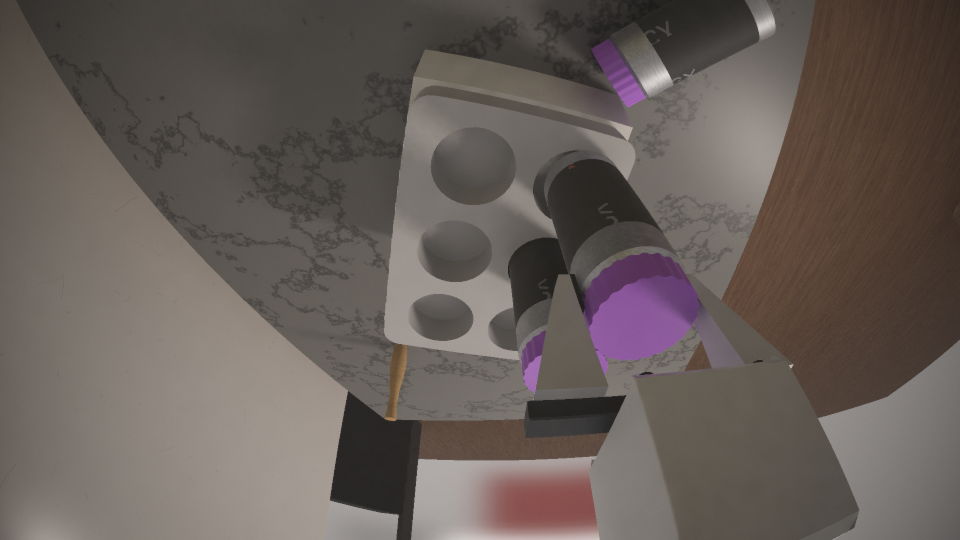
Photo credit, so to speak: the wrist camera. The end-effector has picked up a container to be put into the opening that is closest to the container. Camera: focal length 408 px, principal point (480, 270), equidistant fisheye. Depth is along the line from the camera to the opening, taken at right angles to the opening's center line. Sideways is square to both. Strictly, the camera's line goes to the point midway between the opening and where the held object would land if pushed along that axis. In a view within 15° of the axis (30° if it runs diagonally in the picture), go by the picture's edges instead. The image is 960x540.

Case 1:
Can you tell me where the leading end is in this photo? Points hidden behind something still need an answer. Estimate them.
(582, 185)

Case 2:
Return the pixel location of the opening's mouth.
(573, 188)

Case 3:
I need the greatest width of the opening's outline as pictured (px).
80

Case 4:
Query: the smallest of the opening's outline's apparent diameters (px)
71

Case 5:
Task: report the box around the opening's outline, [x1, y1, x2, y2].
[533, 150, 612, 223]

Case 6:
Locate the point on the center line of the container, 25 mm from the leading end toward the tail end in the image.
(593, 208)

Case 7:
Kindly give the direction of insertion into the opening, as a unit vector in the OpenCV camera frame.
[-0.01, -0.61, 0.79]

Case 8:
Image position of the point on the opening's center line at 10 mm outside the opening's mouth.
(577, 197)

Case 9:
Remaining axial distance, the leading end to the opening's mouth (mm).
1.8 mm

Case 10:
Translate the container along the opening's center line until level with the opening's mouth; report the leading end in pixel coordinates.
(581, 184)
